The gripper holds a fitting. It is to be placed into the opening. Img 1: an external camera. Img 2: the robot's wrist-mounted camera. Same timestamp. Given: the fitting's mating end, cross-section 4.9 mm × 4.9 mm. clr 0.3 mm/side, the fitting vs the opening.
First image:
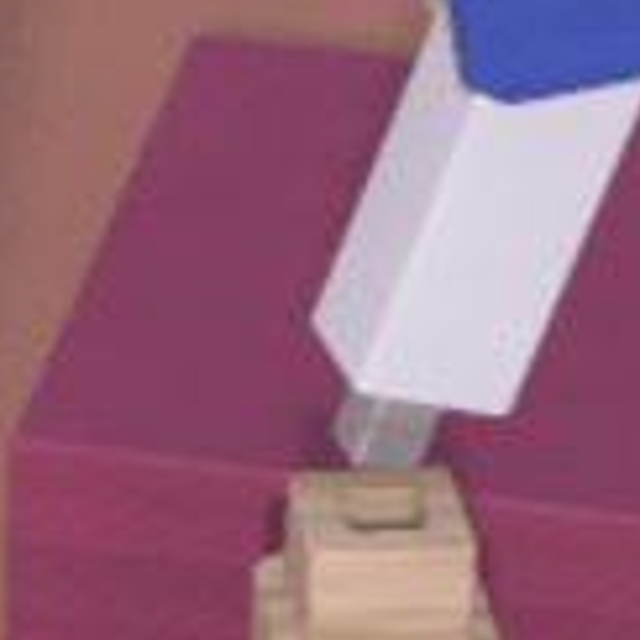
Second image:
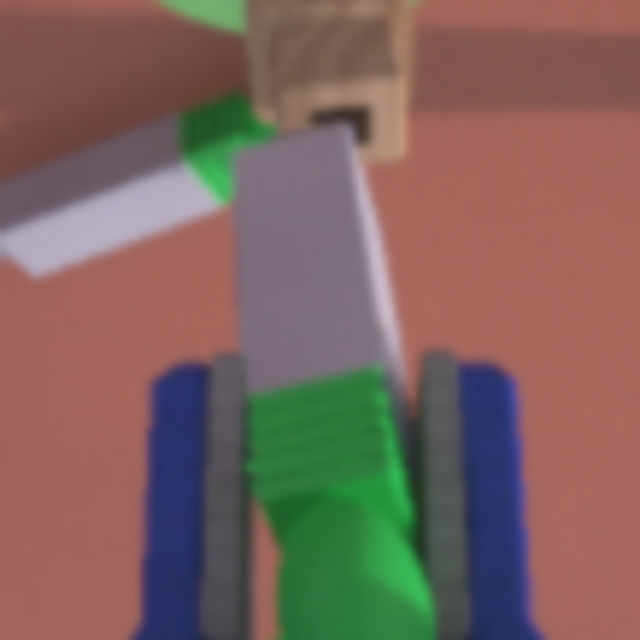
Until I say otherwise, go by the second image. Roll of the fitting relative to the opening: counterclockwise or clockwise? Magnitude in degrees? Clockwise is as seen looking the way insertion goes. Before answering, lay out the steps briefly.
Across its tip, its midline runs from (274, 158) to (328, 144)
Matched to the opening, that would run from (273, 154) to (329, 149)
So it's rolled about 10° counterclockwise
=> 10° counterclockwise
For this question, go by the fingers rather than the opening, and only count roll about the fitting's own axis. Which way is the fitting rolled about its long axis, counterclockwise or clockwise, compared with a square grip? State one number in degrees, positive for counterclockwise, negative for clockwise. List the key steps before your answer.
Across its tip, its midline runs from (274, 158) to (328, 144)
Square in the fingers, that would run from (273, 152) to (329, 150)
So it's rolled about 14° counterclockwise
=> 14
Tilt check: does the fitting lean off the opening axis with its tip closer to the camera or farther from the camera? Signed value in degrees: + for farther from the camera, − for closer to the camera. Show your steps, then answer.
If it were straight, the fitting would be seen about 49° from end-on
It's seen about 31° from end-on
Its back end leans 49 - 31 = 18° closer to the camera, so its tip points farther from the camera
=> 18
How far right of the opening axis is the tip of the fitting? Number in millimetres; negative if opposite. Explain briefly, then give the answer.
Tip at (301, 151), opening at (341, 127)
Gap along the axis ≈ 2.2 mm
Pushed straight in, it lands at (298, 133)
Its miss has a component of 43.0 px left
Scale that way ≈ 11.36 px/mm
Offset = 43.0 / 11.36 = 3.8 mm
=> -3.8
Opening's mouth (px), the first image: (382, 509)
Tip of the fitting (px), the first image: (372, 452)
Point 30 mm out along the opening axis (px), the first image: (408, 109)
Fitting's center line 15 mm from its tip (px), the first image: (453, 262)
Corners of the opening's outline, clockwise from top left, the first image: (334, 489), (416, 486), (430, 529), (347, 532)
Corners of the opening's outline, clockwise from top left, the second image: (308, 109), (372, 102), (373, 145), (311, 151)
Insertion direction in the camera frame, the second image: [-0.12, -0.65, 0.75]
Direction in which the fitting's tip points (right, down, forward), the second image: [-0.09, -0.39, 0.92]
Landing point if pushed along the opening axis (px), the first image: (371, 480)
